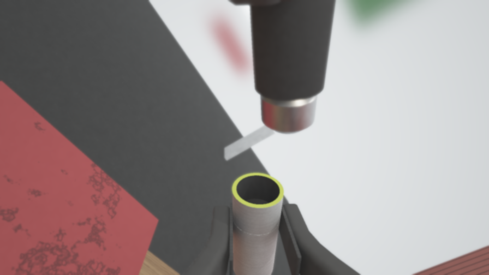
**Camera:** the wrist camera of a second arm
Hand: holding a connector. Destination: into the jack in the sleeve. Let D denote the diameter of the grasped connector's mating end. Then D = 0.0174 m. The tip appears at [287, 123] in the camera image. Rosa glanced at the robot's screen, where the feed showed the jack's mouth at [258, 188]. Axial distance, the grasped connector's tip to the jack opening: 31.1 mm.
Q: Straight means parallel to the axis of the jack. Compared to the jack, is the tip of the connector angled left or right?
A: Right.
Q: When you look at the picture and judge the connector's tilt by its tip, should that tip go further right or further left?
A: The tip should go further left.
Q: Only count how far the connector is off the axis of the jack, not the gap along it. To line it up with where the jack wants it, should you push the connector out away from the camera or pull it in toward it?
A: Push out
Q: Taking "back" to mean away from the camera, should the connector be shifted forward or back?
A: back
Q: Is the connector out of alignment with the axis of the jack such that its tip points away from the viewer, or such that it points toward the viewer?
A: away
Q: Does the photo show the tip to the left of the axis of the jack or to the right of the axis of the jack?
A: right
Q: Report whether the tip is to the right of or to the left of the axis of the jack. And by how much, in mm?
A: 8.4 mm right
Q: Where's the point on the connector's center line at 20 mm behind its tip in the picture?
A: [289, 65]
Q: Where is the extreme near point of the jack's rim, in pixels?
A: [255, 204]
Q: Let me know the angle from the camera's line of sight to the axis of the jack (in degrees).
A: 49
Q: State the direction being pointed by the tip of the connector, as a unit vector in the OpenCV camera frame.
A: [0.09, 0.80, 0.60]
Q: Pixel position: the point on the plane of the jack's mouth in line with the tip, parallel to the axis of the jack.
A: [278, 193]
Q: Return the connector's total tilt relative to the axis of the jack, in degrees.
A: 11
